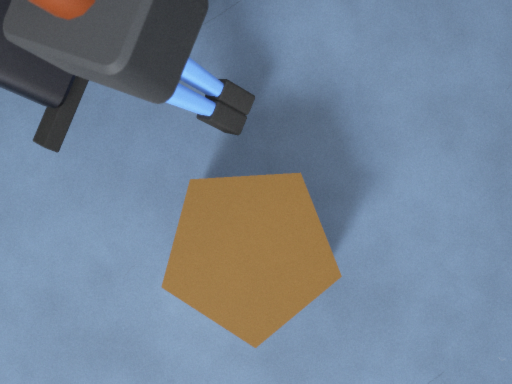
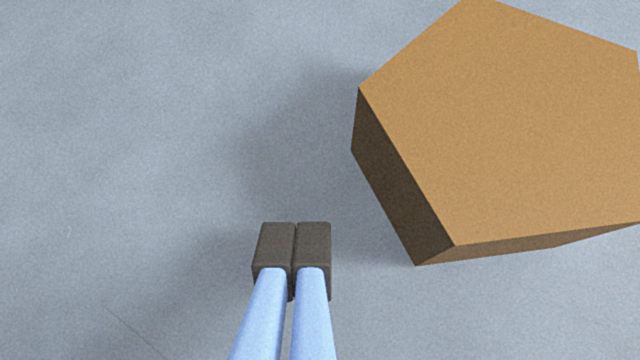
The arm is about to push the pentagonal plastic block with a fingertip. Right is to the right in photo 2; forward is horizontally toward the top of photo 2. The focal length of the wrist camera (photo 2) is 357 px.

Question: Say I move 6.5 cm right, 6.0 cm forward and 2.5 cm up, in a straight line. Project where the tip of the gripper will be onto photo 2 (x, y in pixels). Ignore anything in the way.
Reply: (511, 21)

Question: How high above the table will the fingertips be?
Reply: 3.9 cm

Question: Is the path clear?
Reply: No

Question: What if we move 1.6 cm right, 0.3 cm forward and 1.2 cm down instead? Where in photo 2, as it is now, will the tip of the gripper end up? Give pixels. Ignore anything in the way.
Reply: (347, 238)

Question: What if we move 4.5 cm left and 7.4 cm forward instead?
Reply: (183, 48)
